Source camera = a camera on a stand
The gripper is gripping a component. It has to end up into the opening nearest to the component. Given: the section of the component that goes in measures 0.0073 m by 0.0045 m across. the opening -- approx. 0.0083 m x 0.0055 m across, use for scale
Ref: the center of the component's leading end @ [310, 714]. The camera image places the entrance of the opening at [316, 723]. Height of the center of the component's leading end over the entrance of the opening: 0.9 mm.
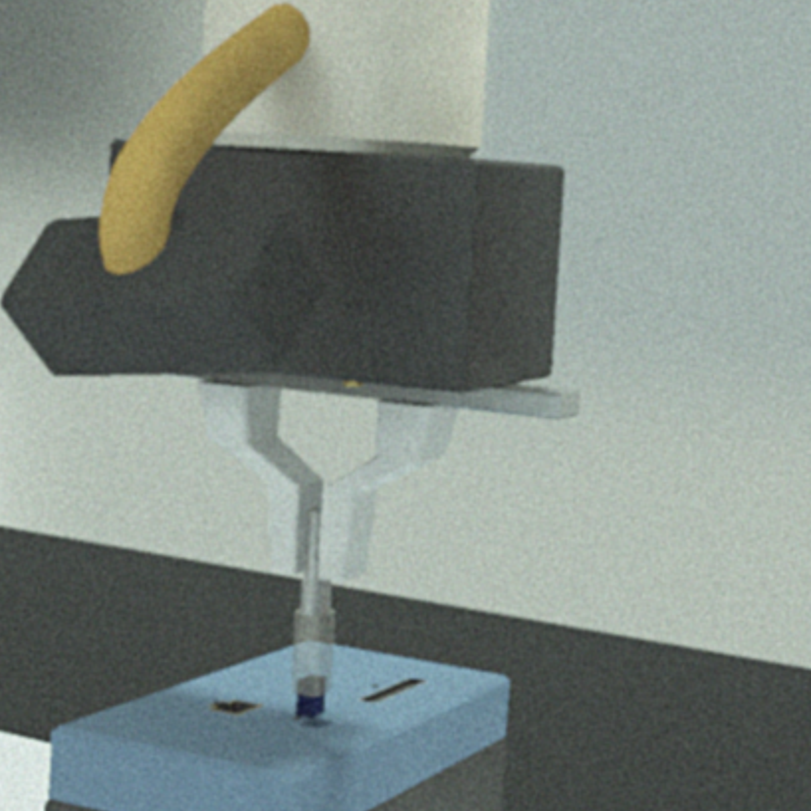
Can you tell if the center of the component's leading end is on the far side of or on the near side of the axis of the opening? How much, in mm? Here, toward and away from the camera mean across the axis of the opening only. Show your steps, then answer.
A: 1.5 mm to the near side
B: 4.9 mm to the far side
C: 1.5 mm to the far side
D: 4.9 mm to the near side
Tip at [310, 714], opening at [316, 723]
Gap along the axis ≈ 0.9 mm
Pushed straight in, it lands at [309, 717]
Its miss has a component of 5.0 px to the far side
Scale that way ≈ 1.03 px/mm
Offset = 5.0 / 1.03 = 4.9 mm
=> B

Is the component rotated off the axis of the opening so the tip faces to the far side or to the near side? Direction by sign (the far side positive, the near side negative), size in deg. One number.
1

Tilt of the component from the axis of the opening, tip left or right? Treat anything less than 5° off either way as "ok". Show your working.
Tip at [310, 714]
50 mm back along its center line: [320, 517]
If it were straight, that would be at [324, 516]
The difference has a component of 4.6 px left
At about 4.05 px/mm, that's 4.6 / 4.05 = 1.1 mm
Its back end leans asin(1.1 / 50) = 1° that way, so its tip points right
=> ok

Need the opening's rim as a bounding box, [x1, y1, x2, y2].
[298, 717, 333, 728]

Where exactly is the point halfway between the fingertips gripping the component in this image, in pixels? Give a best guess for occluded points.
[318, 571]

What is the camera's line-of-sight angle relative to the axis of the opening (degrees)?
75°

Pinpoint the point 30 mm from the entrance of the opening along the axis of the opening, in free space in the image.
[325, 603]

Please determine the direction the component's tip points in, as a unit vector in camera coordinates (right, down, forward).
[-0.06, 0.99, 0.11]
